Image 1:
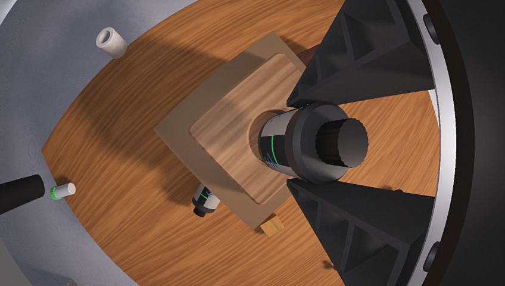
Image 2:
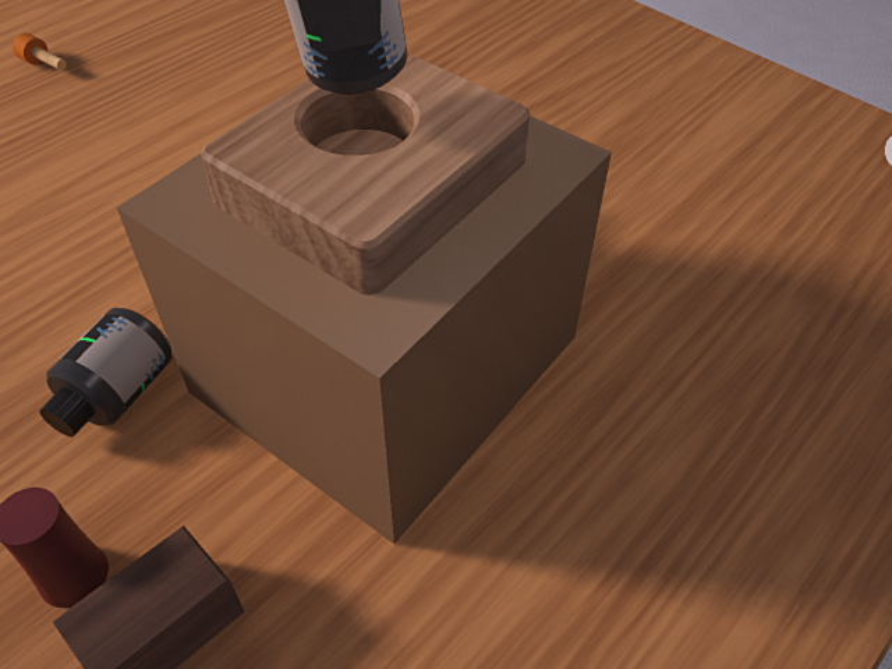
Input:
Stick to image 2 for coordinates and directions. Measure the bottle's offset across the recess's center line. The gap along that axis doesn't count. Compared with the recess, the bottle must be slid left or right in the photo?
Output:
Left

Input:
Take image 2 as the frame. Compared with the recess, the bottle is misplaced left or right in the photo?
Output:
Right

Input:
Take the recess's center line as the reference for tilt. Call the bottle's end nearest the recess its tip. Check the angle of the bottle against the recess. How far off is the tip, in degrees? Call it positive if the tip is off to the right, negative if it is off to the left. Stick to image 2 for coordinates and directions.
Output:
+7.1°

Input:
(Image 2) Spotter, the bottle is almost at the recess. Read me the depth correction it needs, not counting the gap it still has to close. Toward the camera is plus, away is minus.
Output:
+3.2 mm

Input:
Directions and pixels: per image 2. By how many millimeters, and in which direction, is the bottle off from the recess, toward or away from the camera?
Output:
3.2 mm away from the camera

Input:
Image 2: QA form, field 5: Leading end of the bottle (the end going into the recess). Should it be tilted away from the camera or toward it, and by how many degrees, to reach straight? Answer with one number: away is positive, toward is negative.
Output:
-3.1°
